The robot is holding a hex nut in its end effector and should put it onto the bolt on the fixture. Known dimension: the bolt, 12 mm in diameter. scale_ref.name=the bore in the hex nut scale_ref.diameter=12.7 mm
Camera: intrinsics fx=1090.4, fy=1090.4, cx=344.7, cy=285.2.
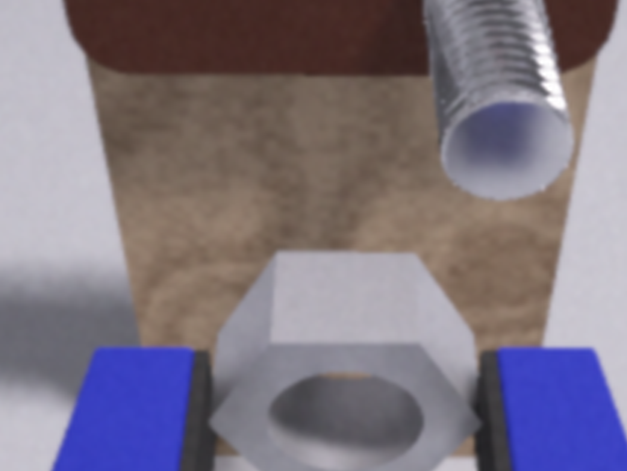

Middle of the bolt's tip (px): (507, 152)
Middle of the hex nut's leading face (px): (345, 331)
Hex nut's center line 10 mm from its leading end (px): (345, 421)
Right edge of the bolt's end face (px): (573, 146)
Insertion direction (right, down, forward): [0.00, -0.71, 0.71]
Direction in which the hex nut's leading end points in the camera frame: [0.01, -0.70, 0.72]
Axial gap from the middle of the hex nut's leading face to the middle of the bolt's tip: 11 mm
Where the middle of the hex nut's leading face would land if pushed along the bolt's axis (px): (345, 244)
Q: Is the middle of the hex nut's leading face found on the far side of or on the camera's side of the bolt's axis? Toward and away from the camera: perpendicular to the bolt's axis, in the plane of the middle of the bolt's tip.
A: Far side
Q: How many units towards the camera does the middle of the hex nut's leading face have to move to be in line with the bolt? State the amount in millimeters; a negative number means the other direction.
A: 9
